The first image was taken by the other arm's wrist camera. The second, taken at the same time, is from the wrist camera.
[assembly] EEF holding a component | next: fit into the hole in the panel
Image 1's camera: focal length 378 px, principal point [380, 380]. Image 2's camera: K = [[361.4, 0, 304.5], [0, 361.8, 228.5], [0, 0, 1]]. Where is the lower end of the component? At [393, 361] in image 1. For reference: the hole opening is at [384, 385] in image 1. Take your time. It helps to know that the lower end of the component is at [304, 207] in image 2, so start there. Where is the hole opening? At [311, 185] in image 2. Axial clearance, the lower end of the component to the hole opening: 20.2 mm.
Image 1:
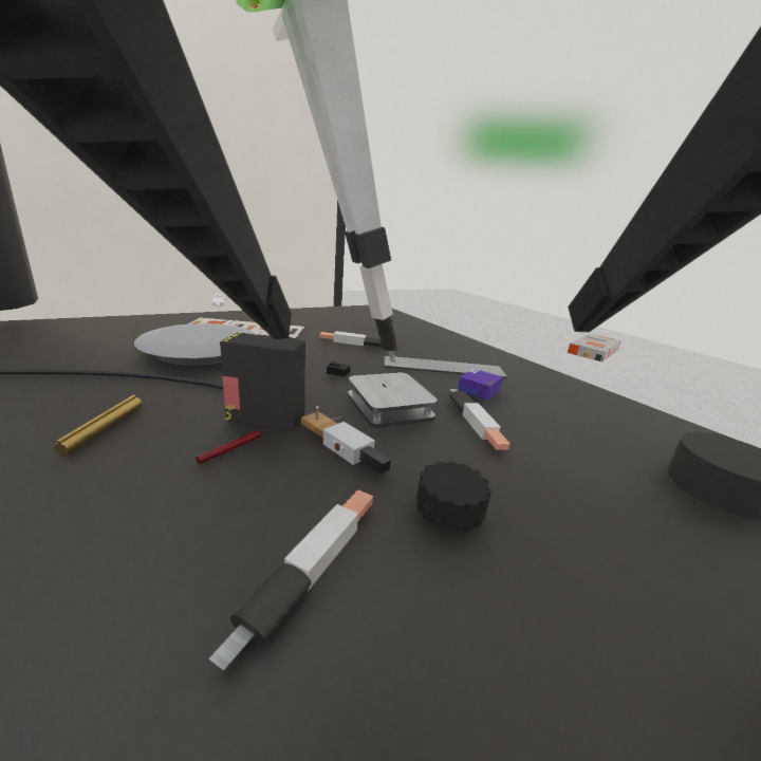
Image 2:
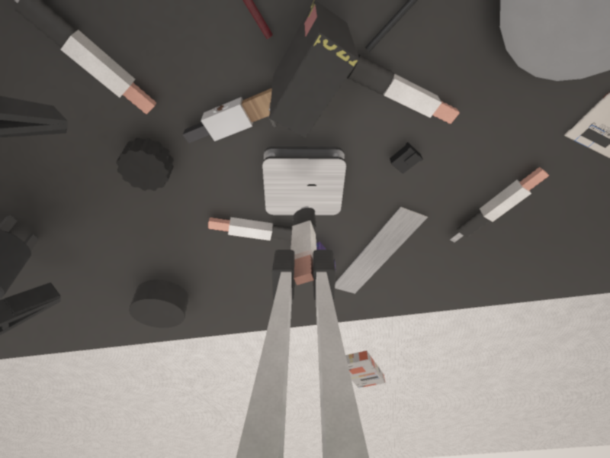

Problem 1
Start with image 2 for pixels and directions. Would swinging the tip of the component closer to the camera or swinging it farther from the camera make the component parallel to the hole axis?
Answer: closer

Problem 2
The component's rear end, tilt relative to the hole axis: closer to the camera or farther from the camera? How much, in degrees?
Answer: closer, 19 degrees

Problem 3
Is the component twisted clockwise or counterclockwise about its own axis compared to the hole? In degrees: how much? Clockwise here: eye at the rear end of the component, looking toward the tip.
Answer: Unclear from this view: probably between 4 degrees counterclockwise and 39 degrees counterclockwise. I'd look again from closer, or from another side.

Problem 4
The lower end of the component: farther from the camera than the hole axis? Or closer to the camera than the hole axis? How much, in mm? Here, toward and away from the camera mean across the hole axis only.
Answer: farther, 2.0 mm
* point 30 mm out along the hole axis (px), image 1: [388, 345]
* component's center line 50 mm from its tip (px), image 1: [377, 293]
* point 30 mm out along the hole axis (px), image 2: [313, 214]
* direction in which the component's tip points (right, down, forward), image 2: [0.00, -0.43, 0.90]
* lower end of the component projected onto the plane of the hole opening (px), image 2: [303, 187]
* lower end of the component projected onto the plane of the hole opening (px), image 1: [390, 388]

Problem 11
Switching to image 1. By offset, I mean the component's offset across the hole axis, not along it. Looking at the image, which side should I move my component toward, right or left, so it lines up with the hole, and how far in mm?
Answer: Left, 4.5 mm

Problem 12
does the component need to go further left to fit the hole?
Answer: yes
